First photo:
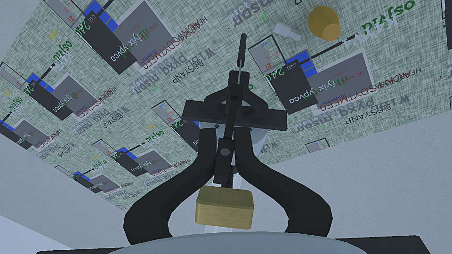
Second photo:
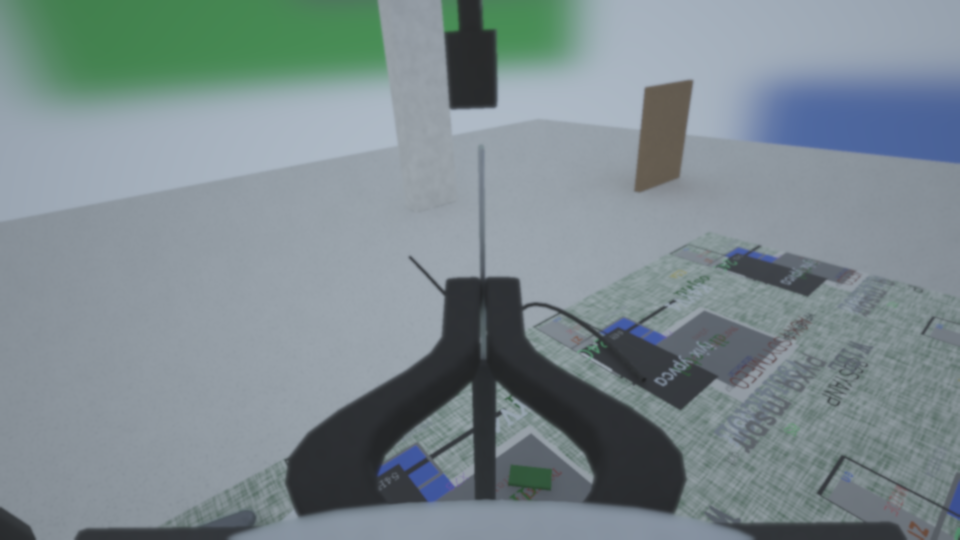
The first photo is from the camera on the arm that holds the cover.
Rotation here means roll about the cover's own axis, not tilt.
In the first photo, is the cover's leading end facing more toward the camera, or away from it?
away
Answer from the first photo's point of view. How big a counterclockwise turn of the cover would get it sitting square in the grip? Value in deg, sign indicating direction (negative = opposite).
8
